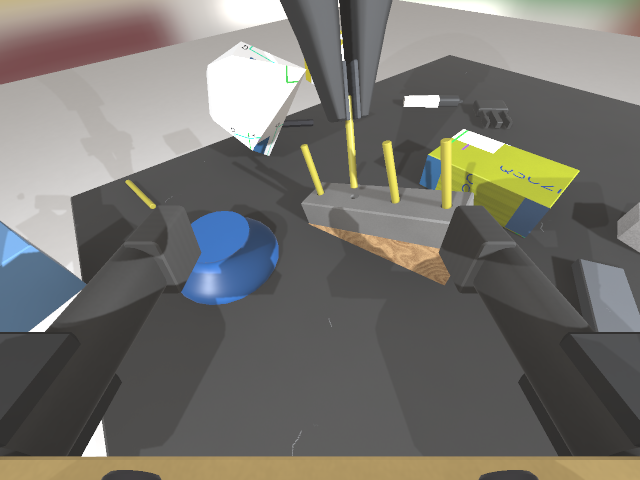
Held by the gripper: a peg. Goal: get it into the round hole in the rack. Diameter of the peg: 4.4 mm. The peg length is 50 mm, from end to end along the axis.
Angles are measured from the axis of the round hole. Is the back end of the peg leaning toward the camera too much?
No
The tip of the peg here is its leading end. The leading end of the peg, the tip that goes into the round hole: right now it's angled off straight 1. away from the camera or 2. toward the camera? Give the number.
2
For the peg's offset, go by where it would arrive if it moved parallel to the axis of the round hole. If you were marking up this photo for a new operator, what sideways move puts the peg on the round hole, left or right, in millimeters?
Left, 1.2 mm
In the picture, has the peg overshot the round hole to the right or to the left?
It has overshot to the right.
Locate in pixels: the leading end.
(354, 187)
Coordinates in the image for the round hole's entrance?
(354, 196)
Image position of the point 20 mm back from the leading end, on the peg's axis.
(351, 154)
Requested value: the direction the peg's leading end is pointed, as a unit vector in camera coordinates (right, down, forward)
[0.13, 0.91, 0.40]
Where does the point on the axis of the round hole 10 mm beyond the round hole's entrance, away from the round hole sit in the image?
(350, 182)
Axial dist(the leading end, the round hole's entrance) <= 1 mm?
no
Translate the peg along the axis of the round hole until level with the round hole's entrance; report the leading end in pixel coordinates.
(356, 196)
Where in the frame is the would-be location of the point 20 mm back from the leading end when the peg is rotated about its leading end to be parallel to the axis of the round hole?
(346, 157)
